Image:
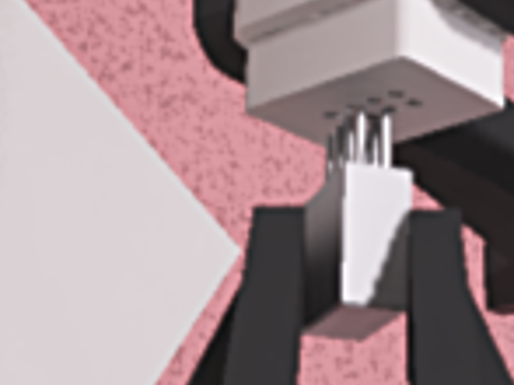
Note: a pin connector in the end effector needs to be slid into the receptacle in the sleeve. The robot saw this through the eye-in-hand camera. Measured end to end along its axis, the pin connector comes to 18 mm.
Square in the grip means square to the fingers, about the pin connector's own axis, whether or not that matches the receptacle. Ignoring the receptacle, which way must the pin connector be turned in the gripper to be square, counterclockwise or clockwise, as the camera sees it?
It must be turned counterclockwise in the gripper.

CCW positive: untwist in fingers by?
+20°

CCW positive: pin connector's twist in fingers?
-20°

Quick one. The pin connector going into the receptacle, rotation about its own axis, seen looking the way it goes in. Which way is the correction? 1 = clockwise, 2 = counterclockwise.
1

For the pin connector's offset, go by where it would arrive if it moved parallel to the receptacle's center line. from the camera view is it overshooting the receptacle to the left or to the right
to the left

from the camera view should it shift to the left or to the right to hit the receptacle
to the right
